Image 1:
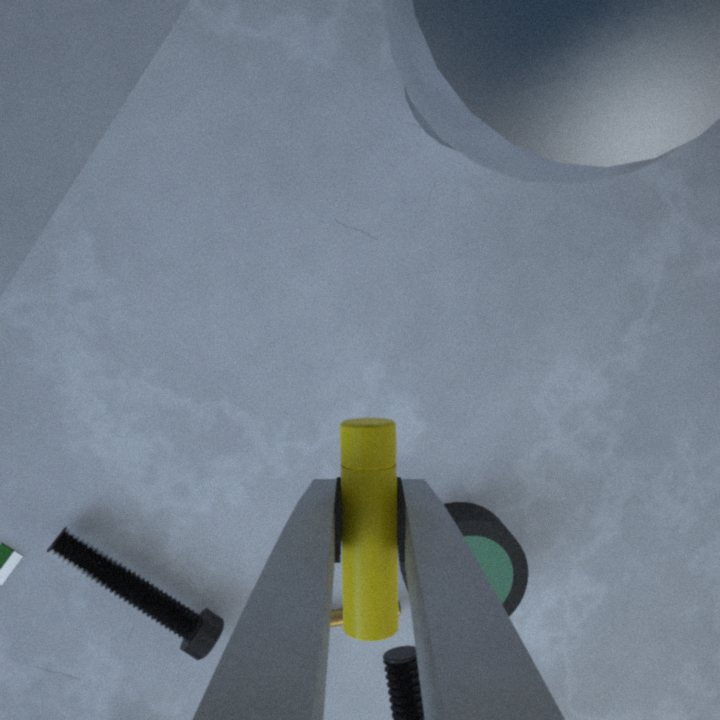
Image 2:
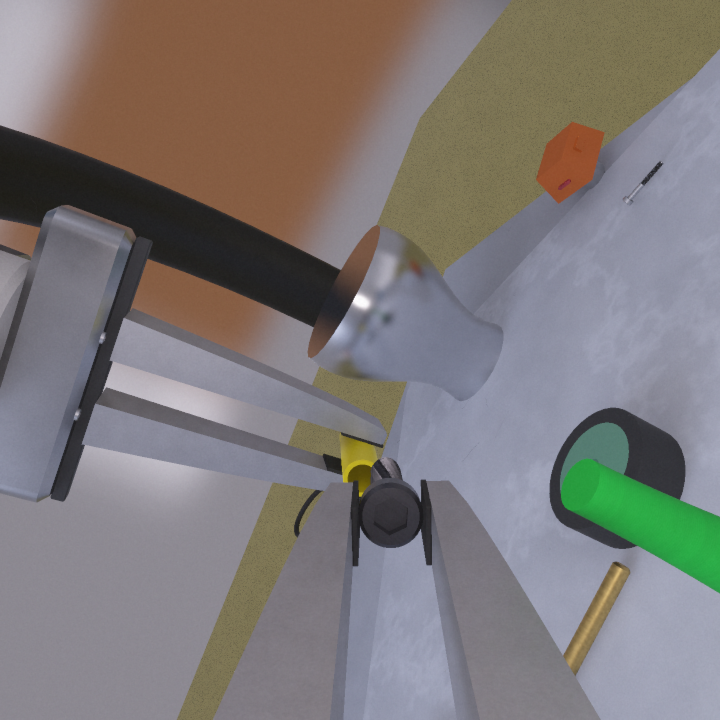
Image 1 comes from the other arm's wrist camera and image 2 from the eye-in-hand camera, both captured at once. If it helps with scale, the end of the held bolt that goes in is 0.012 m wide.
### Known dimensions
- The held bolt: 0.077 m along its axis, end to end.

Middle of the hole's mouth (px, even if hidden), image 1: (370, 628)
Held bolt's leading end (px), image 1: (401, 652)
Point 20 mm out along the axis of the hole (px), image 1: (371, 695)
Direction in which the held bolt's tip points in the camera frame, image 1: [-0.16, -0.98, 0.09]
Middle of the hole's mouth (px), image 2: (362, 478)
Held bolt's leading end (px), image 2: (385, 471)
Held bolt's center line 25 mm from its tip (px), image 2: (386, 483)
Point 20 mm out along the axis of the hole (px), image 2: (365, 497)
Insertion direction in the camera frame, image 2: [-0.05, -0.18, 0.98]
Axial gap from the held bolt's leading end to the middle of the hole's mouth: 10 mm
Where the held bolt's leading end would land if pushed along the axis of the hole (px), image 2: (383, 463)
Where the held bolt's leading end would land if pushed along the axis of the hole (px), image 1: (401, 619)
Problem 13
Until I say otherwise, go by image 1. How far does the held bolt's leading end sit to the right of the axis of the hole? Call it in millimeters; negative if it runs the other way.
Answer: 9
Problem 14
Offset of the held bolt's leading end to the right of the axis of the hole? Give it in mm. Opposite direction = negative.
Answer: 9
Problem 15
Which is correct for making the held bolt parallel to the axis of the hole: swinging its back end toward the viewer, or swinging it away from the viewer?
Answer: Away
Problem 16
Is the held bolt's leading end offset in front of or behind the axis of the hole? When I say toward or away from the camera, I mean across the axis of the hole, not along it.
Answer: Behind
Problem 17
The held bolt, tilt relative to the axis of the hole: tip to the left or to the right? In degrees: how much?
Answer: 9° left
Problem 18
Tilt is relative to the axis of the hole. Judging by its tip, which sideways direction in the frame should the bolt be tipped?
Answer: Right
